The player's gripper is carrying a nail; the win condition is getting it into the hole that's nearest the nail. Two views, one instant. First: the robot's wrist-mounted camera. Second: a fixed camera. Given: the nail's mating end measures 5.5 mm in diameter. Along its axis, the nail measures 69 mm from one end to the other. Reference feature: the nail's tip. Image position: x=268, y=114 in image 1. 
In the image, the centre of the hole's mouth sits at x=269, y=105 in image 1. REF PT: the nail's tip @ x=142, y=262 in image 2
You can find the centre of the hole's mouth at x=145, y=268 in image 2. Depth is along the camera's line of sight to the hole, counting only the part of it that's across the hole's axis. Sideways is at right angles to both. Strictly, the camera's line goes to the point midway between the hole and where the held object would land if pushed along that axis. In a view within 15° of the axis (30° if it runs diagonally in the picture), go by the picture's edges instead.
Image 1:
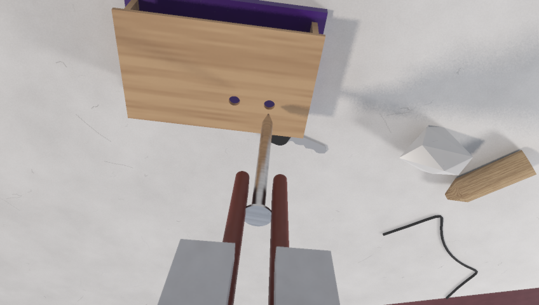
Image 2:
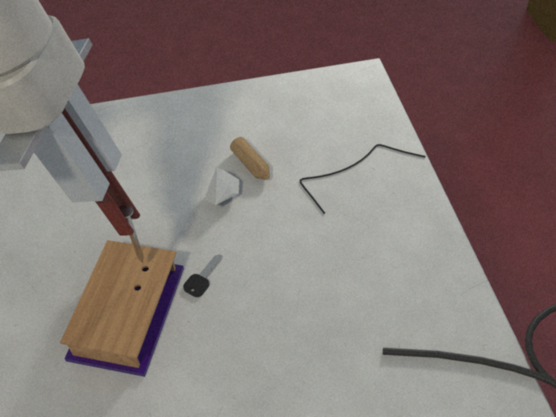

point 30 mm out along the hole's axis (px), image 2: x=138, y=247
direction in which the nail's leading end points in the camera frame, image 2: [0.03, 0.62, 0.79]
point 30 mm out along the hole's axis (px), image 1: x=266, y=140
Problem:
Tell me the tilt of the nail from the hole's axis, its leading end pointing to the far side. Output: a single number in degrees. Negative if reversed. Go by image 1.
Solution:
0
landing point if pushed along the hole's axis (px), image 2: x=144, y=268
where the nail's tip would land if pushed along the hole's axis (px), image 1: x=269, y=104
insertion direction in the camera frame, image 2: [0.02, 0.63, 0.78]
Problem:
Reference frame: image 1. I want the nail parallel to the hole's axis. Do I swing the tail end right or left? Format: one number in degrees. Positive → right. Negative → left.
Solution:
1
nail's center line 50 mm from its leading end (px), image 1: x=260, y=182
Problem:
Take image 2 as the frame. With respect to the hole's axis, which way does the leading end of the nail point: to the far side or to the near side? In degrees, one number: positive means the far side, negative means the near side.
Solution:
1
